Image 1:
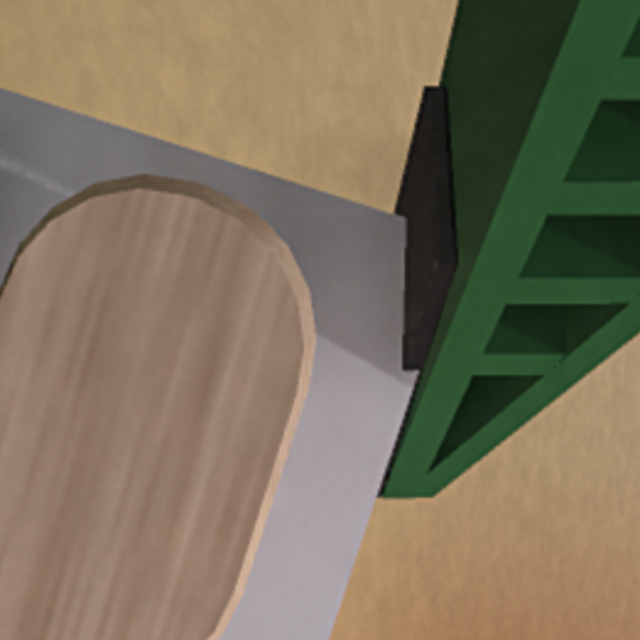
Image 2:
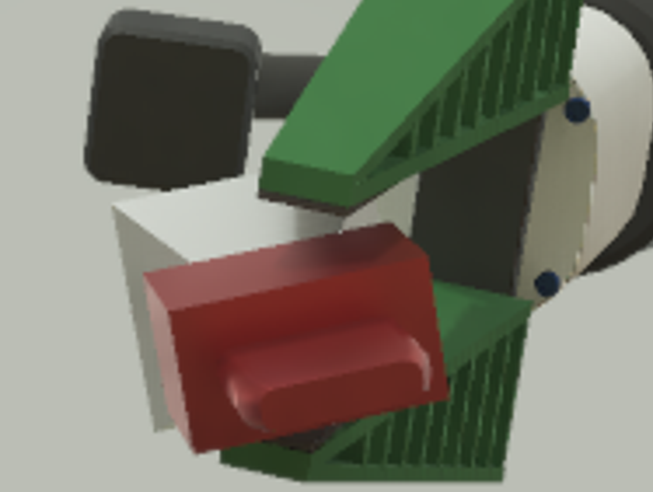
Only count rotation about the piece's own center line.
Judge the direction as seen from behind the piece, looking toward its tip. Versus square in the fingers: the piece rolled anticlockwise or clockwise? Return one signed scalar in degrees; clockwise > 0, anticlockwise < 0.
17
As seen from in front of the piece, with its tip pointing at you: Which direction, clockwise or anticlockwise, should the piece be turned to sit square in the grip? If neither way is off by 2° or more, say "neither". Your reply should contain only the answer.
clockwise
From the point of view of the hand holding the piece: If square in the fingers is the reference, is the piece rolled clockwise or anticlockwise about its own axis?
clockwise
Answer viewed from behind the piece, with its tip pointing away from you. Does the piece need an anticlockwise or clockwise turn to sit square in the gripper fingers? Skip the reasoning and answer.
anticlockwise
